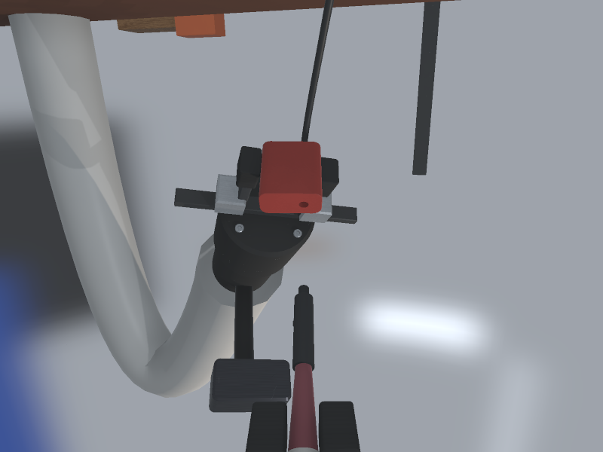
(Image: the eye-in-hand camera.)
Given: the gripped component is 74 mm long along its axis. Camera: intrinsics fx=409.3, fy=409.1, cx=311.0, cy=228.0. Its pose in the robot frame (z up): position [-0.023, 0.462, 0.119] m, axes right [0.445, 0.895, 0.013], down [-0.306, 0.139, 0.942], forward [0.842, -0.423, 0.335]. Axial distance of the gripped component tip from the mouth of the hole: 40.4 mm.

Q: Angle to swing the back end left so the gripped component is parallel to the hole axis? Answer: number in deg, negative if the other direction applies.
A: 0
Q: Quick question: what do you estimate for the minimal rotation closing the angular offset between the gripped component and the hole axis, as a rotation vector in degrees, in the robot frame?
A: [7, 15, 0]
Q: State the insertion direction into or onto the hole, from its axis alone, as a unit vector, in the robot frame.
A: [0.72, -0.36, -0.59]
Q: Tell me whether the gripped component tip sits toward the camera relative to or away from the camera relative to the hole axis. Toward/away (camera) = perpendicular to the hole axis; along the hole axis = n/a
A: Toward
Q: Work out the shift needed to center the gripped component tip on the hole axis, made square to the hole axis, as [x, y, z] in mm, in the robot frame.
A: [0.6, -0.3, 0.9]
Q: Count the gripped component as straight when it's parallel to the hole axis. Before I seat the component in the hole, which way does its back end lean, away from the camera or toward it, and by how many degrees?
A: Toward the camera, by 16 degrees.
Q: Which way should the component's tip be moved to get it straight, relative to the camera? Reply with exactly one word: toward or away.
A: toward
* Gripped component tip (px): (303, 288)
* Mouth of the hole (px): (303, 204)
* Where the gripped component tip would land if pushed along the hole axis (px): (303, 203)
